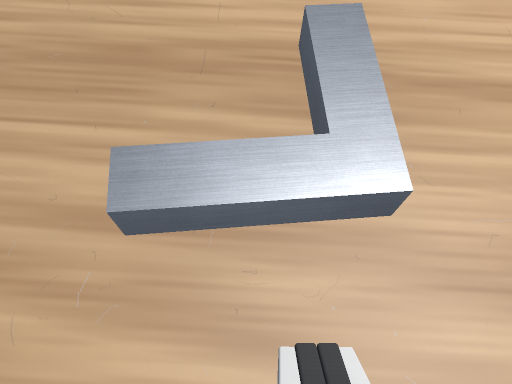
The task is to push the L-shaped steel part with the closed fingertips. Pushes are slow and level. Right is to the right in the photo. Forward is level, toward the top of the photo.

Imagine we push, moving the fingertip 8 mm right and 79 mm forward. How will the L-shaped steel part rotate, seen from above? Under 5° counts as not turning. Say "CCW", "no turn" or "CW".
CCW

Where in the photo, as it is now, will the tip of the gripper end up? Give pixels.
(323, 123)

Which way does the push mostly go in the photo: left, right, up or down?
up

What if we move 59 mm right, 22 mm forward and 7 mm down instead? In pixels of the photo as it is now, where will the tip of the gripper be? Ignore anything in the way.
(494, 292)

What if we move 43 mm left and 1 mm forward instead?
(153, 364)
